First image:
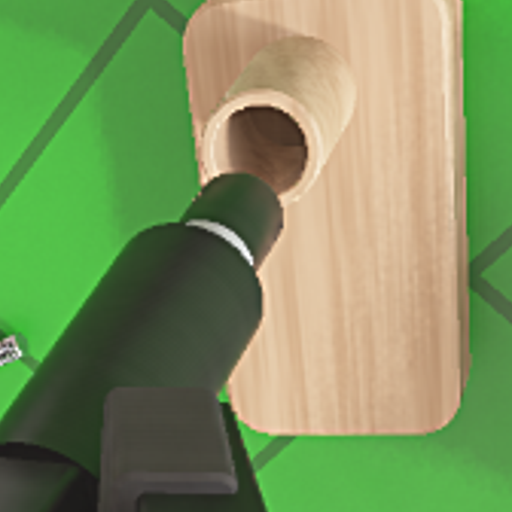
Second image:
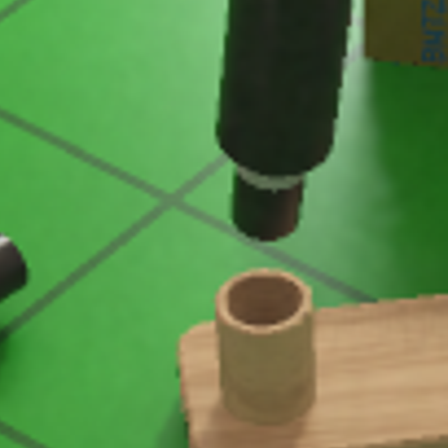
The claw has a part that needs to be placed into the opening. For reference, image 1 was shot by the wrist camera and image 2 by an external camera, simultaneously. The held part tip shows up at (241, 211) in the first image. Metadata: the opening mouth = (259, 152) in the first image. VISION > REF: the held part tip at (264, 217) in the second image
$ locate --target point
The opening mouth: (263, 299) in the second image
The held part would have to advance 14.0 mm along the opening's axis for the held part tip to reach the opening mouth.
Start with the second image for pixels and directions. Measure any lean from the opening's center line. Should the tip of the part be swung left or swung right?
It should be swung right.

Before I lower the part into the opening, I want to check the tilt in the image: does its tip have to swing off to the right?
Yes

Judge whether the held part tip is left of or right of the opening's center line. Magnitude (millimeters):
right, 0.9 mm

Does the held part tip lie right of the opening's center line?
yes

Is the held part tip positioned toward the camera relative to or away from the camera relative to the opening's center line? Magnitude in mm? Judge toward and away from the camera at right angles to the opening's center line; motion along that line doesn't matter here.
away, 1.6 mm

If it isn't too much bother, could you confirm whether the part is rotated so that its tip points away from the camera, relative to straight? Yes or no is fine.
Yes

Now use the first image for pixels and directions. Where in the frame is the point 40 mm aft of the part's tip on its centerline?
(93, 437)

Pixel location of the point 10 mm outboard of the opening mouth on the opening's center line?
(236, 188)

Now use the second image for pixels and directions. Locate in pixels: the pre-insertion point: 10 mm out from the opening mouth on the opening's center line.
(259, 246)

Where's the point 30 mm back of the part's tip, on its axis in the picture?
(284, 57)

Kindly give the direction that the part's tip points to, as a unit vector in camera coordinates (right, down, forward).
[-0.13, 0.60, 0.79]

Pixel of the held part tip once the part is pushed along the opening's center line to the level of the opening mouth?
(269, 292)

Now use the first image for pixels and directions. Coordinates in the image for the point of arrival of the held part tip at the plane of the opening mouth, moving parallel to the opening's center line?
(273, 160)

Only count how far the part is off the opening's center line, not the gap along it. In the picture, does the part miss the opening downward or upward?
It misses downward in the picture.

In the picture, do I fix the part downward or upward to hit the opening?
Fix it upward in the picture.
